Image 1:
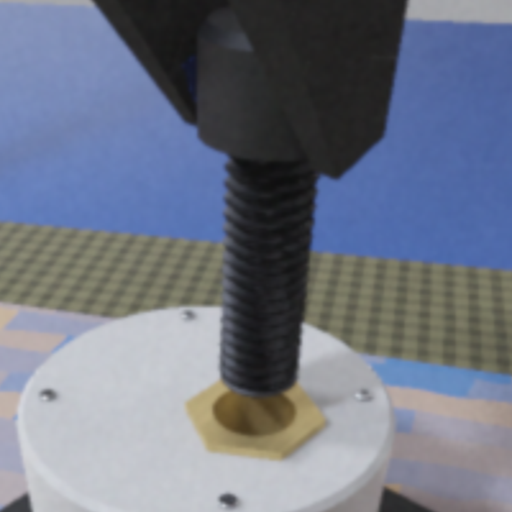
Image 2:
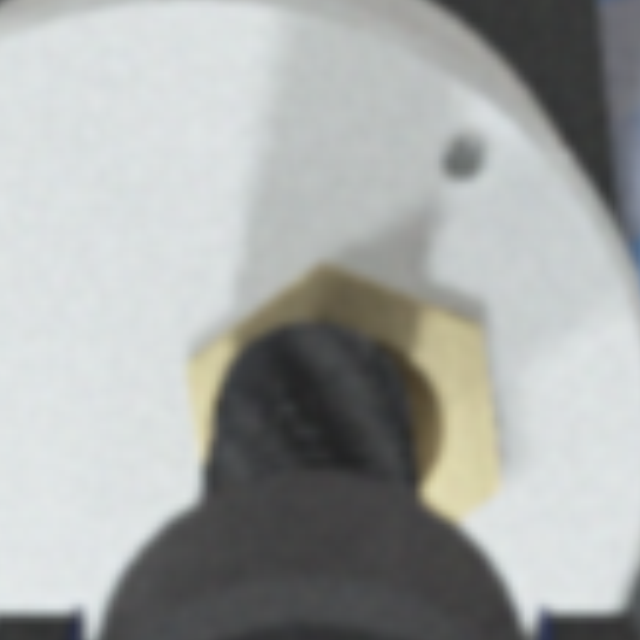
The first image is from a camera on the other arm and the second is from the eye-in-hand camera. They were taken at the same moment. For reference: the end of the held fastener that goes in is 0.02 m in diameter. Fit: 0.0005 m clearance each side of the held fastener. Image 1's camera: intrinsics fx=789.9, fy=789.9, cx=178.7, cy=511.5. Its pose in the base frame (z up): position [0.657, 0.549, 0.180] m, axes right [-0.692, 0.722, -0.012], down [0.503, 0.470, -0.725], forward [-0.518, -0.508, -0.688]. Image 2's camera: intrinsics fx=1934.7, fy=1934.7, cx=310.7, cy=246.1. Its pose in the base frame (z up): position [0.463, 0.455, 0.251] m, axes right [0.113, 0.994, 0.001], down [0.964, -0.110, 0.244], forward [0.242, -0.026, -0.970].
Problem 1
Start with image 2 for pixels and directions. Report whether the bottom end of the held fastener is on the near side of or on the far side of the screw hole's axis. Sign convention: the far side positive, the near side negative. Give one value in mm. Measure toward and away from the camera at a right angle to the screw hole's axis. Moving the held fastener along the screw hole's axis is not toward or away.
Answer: -4.4
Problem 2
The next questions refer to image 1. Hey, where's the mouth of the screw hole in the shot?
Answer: (254, 410)
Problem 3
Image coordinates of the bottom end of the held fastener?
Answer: (258, 376)
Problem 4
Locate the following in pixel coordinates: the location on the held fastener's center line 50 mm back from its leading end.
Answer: (272, 170)
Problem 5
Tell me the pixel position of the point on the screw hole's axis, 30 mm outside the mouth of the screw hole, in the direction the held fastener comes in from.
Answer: (261, 300)
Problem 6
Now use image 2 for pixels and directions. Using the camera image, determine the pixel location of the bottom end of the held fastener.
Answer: (310, 411)
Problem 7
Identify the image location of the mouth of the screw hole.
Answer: (344, 430)
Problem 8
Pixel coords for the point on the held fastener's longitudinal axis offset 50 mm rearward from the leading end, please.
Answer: (310, 631)
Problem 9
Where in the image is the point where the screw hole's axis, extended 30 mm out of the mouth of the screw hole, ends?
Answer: (350, 545)
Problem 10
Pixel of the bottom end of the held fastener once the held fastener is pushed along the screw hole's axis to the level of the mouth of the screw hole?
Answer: (310, 391)
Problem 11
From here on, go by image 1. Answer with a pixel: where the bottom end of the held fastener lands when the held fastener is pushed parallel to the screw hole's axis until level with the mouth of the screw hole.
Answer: (256, 397)
